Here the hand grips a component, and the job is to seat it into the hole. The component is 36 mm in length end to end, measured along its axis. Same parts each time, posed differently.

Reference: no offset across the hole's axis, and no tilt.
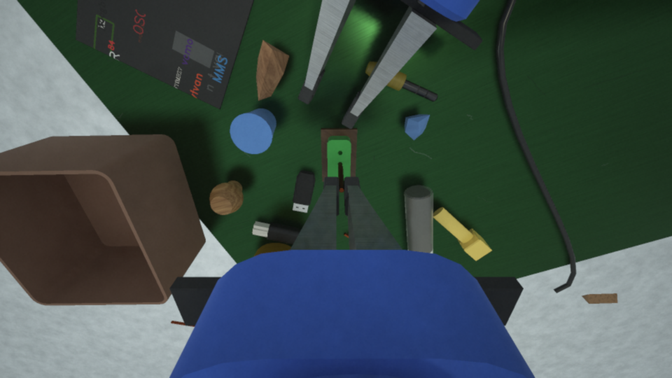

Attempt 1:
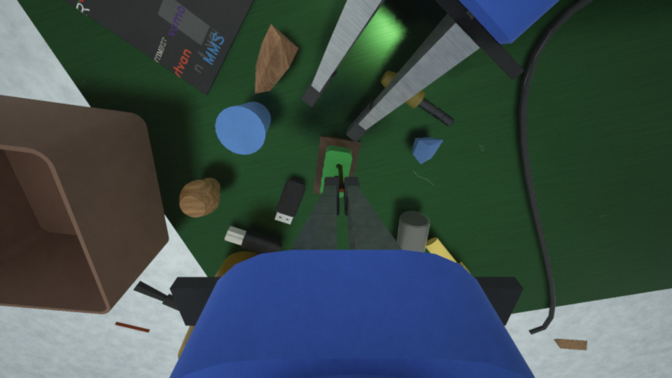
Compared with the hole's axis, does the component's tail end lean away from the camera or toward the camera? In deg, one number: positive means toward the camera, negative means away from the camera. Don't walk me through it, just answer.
0
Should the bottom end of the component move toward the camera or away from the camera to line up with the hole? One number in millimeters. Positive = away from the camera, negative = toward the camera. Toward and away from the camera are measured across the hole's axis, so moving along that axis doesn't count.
-0.3
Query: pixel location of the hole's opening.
(338, 166)

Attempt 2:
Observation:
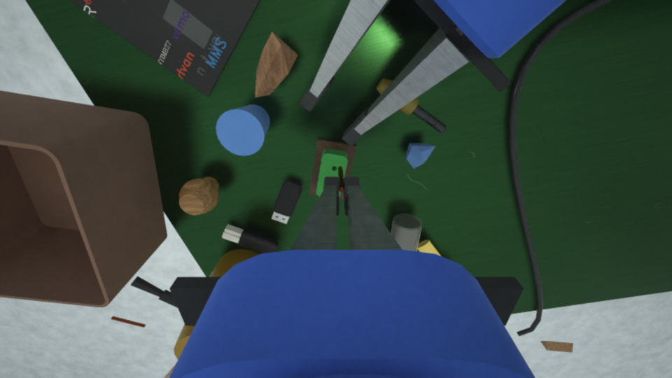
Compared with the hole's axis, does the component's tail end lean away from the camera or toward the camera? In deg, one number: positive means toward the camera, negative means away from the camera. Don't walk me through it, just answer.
2
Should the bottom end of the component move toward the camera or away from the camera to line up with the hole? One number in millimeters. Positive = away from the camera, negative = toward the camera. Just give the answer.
2.9
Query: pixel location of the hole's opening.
(334, 168)

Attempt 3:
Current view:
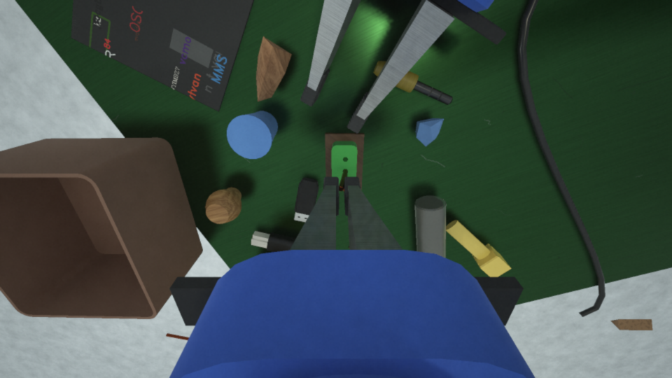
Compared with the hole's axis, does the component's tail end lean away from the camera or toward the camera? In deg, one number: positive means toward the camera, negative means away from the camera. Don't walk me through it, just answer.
5
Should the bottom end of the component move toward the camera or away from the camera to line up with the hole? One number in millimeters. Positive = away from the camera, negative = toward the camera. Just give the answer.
-5.2
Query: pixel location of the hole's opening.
(345, 159)

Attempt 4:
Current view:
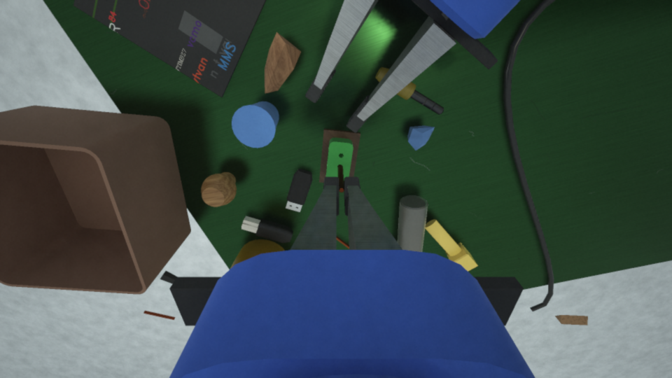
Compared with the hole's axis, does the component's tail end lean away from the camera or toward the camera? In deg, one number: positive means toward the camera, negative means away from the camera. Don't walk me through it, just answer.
0
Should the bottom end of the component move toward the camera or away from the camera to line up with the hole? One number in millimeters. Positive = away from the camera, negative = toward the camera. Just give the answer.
0.9
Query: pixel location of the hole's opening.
(341, 155)

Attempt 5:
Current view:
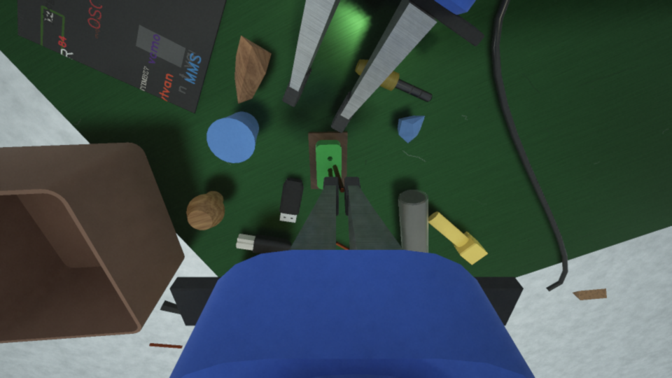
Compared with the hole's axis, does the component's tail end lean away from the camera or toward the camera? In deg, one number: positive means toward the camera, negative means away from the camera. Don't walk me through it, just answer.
-1
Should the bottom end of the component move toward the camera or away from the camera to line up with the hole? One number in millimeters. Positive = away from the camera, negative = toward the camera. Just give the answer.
-2.1
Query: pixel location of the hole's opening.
(330, 158)

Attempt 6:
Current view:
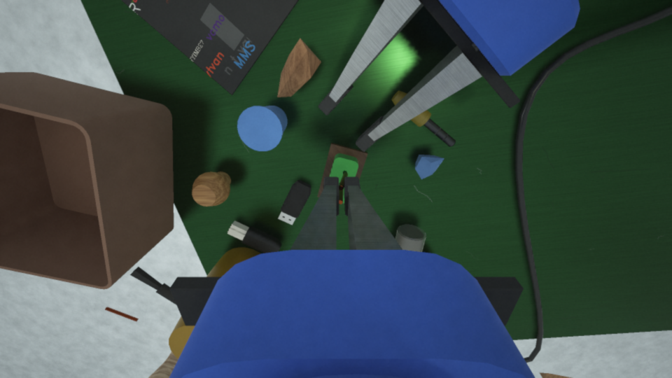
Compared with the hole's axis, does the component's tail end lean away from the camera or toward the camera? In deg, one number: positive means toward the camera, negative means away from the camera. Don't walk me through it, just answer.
7
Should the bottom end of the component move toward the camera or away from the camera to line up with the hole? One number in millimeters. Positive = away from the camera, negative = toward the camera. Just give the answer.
3.1
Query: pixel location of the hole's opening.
(344, 172)

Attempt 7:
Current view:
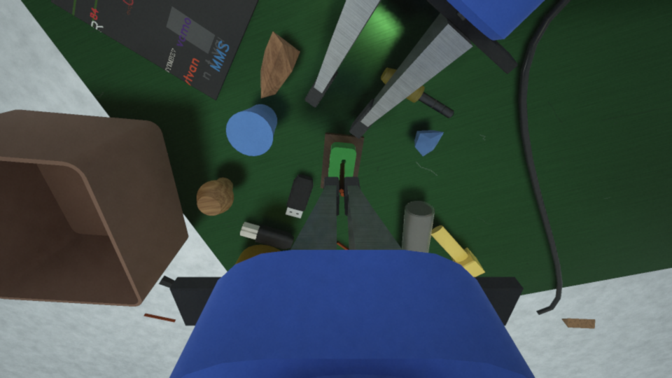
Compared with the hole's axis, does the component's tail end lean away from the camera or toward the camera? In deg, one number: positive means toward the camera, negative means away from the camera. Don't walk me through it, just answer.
-1
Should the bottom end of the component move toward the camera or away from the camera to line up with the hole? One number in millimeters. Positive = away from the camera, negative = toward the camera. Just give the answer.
2.8
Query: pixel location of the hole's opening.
(343, 161)
